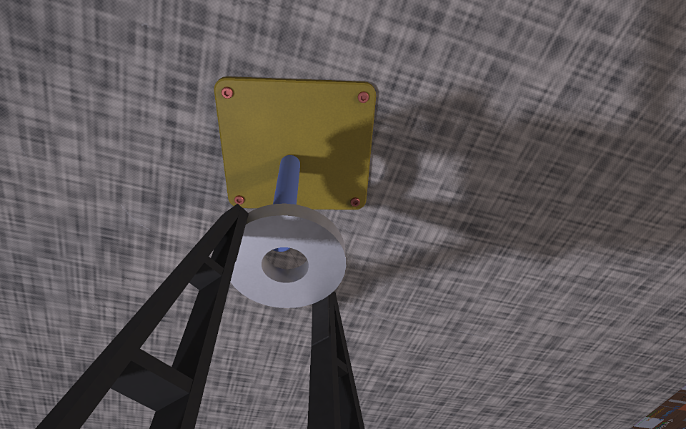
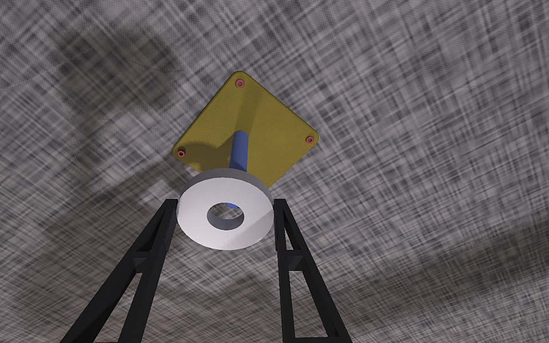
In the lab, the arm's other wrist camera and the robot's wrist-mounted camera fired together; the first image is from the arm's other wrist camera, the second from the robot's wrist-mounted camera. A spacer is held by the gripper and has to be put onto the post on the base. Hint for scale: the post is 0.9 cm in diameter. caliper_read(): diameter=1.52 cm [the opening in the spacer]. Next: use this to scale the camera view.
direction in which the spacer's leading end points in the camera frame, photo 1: [-0.04, -0.57, 0.82]
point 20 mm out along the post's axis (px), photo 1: [273, 285]
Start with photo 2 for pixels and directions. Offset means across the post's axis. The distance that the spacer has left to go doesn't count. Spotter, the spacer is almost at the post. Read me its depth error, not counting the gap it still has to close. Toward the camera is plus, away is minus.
-0.9 mm
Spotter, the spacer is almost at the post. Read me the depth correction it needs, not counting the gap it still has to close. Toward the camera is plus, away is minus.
+0.9 mm
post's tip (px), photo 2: [234, 201]
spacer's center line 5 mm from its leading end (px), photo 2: [226, 213]
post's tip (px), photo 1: [279, 243]
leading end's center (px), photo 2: [226, 206]
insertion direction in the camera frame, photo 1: [-0.04, -0.57, 0.82]
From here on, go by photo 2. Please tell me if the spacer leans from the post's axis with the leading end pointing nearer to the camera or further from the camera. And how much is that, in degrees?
0.0°
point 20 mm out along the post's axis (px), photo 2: [231, 235]
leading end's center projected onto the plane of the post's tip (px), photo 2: [227, 202]
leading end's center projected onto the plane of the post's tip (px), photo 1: [287, 248]
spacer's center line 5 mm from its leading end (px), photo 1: [285, 262]
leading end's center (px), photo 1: [286, 252]
